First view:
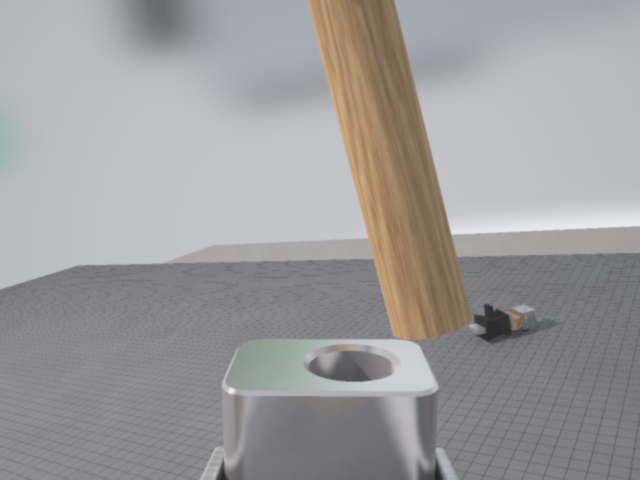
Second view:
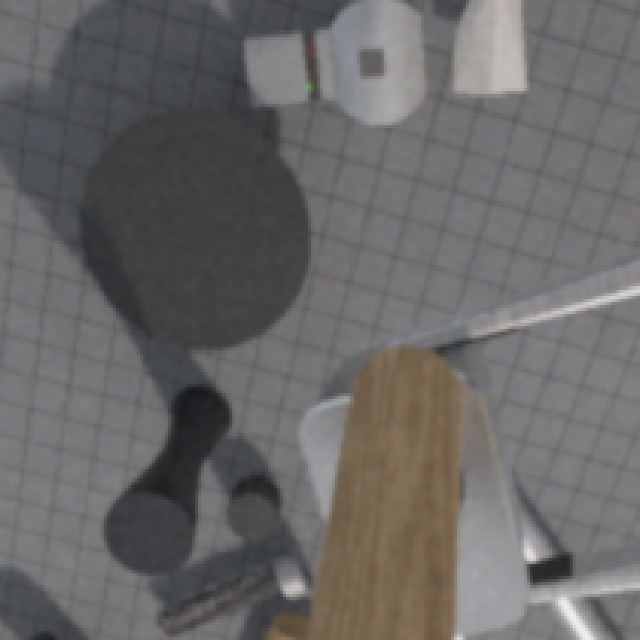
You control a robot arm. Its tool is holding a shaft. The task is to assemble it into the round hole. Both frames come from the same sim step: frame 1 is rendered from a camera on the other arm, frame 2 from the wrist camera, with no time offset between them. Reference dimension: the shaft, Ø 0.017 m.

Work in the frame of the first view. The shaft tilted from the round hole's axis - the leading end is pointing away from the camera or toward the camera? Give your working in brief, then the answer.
If it were straight, the shaft would be seen about 72° from end-on
It's seen about 73° from end-on
Its back end leans 73 - 72 = 1° away from the camera, so its leading end points toward the camera
=> toward
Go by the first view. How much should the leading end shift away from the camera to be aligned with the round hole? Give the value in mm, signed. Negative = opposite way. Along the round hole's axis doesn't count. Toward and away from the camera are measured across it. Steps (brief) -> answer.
The first view: leading end at x=431, y=324, round hole at x=351, y=361
The second view: leading end at x=406, y=398, round hole at x=405, y=492
Let g be the gap along the axis, d the offset away from the first view's camera, and s the offset to the right in the first view
s ≈ 17.3 mm
In the first view it looks 8.0 mm out along the axis: 0.93 g + 0.38 d - 0.03 s = 8.0
In the second view it looks -2.6 mm across the axis (right is positive): -0.94 d - 0.34 s = -2.6
Solving: g = 10.6 mm, d = -3.5 mm
=> 3.5
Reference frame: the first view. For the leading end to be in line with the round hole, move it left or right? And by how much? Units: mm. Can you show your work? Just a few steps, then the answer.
Leading end at x=431, y=324, round hole at x=351, y=361
Gap along the axis ≈ 10.6 mm
Pushed straight in, it lands at x=430, y=371
Its miss has a component of 78.7 px right
Scale that way ≈ 4.54 px/mm
Offset = 78.7 / 4.54 = 17.3 mm
=> 17.3 mm left
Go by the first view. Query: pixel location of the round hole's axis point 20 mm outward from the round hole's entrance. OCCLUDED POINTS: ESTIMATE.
x=352, y=275
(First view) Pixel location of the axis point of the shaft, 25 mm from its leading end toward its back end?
x=403, y=211
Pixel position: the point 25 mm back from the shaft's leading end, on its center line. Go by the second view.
x=397, y=482
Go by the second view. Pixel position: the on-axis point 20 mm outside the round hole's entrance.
x=398, y=528
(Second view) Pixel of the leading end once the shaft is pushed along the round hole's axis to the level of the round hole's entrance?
x=410, y=385
